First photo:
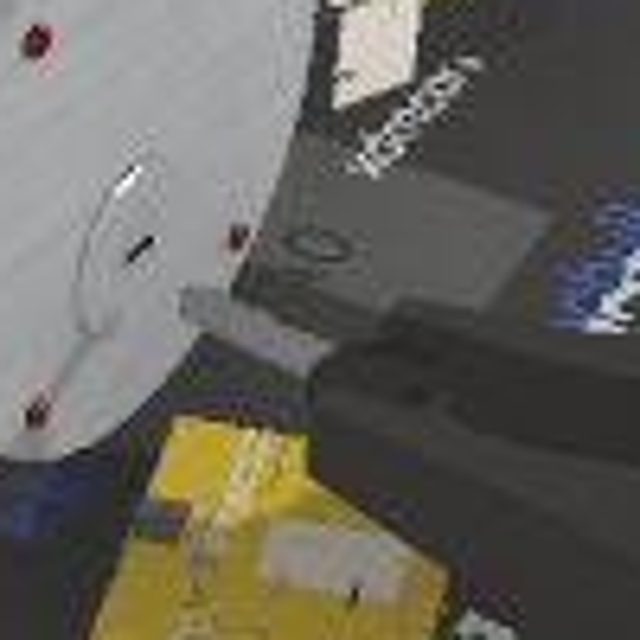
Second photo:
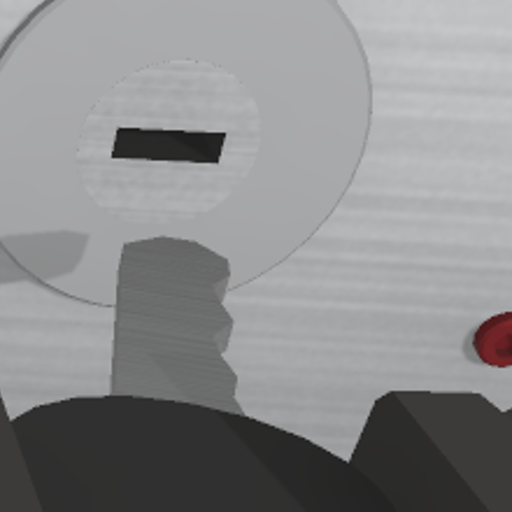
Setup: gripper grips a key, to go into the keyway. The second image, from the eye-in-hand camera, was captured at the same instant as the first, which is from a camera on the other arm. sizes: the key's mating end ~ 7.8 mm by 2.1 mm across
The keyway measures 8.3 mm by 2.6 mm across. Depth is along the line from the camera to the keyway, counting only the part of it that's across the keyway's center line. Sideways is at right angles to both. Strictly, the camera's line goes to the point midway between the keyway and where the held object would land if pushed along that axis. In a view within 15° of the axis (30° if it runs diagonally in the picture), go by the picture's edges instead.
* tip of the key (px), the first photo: (184, 294)
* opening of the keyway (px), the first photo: (138, 250)
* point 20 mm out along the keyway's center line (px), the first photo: (249, 296)
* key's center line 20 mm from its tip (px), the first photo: (279, 340)
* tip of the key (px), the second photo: (175, 251)
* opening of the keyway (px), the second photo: (168, 145)
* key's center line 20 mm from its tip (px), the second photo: (179, 359)
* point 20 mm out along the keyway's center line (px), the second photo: (229, 275)
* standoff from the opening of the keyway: 8.9 mm
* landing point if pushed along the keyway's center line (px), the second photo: (152, 197)
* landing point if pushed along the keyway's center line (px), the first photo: (136, 274)
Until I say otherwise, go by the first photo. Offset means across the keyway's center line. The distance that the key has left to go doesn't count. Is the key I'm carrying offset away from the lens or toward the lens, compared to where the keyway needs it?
It's offset away from the lens.
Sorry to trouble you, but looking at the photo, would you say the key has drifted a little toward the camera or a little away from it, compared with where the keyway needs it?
away
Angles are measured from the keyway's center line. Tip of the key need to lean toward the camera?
Yes
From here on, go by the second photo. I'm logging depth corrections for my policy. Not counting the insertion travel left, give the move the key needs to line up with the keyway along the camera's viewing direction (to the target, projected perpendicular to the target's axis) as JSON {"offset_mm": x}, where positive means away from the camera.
{"offset_mm": -3.6}
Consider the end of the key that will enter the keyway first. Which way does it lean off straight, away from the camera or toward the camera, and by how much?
Away from the camera, 14°
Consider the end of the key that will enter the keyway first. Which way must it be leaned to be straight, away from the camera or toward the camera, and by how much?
Toward the camera, 14°
